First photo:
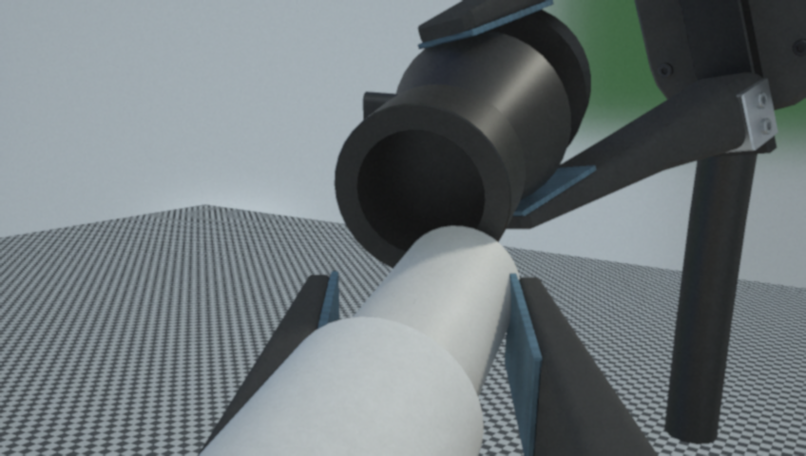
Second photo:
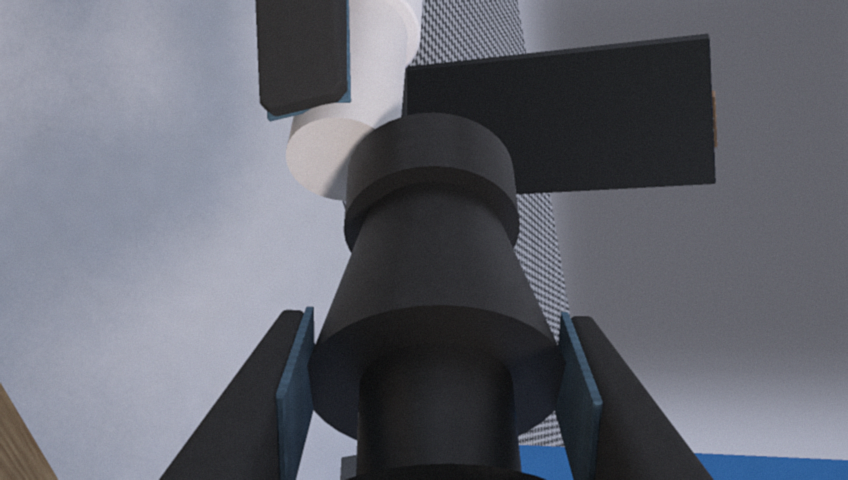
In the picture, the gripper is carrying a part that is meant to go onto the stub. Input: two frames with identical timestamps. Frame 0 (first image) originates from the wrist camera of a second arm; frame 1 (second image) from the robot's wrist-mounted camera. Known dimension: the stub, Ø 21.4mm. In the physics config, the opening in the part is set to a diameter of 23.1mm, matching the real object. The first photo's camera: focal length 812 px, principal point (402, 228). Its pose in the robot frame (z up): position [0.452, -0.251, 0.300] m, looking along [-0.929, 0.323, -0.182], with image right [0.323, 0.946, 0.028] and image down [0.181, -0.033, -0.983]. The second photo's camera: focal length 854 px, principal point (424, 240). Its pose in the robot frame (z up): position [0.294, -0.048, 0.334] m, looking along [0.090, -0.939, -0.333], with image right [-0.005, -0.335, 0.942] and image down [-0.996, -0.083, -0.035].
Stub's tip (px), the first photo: (460, 283)
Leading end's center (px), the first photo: (419, 194)
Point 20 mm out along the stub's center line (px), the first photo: (484, 244)
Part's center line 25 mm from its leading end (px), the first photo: (454, 152)
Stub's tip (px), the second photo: (341, 161)
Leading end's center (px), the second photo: (430, 177)
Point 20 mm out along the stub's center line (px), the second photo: (330, 237)
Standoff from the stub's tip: 0.9 mm
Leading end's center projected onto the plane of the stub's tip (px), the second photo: (430, 174)
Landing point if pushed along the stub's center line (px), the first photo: (418, 195)
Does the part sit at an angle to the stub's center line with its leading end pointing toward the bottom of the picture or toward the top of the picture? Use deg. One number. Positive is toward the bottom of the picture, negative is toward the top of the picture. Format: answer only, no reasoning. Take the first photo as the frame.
+3
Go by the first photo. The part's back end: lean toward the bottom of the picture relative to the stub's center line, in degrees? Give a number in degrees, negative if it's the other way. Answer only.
-3
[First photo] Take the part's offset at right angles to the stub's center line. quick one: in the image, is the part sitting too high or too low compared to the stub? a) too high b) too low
a
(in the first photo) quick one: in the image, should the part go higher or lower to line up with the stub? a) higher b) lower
b
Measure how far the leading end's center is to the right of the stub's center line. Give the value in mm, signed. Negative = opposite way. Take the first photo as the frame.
-7.8
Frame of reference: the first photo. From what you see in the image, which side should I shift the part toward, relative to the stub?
The right
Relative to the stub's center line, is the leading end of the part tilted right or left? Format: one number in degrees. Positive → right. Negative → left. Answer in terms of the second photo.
-3
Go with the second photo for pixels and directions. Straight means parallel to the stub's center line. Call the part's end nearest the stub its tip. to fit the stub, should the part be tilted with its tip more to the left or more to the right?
right
